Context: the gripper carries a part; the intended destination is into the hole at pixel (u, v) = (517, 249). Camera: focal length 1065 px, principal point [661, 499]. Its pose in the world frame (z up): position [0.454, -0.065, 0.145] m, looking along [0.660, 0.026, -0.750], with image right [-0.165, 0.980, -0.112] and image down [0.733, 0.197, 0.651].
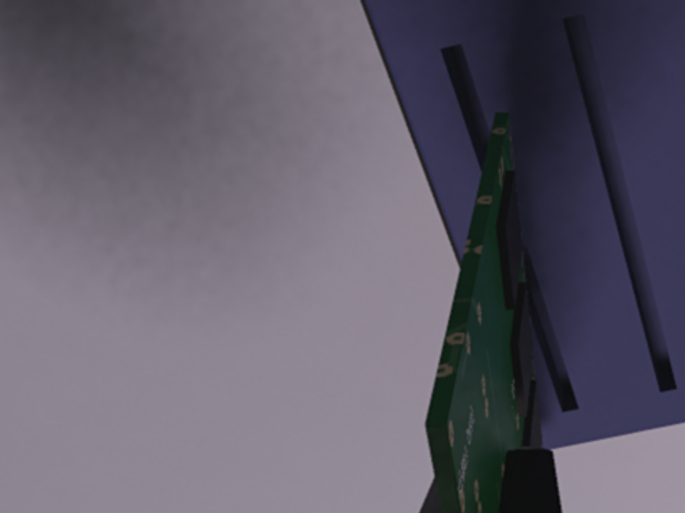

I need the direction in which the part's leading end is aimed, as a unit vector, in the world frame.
[0.06, -0.15, -0.99]
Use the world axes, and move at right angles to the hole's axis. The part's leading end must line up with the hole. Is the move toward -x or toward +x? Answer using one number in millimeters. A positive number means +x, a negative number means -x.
-5.4
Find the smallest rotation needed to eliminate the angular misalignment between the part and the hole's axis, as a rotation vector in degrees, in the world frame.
[0, 0, 0]
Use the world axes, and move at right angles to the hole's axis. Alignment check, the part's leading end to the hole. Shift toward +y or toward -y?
-y
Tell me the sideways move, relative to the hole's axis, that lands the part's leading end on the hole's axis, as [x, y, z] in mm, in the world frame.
[-5.4, -1.7, -0.1]
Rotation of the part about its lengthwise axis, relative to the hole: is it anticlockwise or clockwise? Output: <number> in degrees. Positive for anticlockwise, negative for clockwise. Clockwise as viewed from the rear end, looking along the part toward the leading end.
-12
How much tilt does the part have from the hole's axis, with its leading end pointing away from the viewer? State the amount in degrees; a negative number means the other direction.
0
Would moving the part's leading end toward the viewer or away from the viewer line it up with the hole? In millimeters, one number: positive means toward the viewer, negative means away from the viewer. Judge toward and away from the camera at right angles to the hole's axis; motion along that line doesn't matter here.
5.4
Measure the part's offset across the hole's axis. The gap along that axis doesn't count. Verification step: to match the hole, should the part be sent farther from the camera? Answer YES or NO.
NO
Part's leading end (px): [523, 311]
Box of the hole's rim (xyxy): [440, 43, 579, 412]
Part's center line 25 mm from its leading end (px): [510, 417]
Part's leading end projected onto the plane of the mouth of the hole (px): [526, 286]
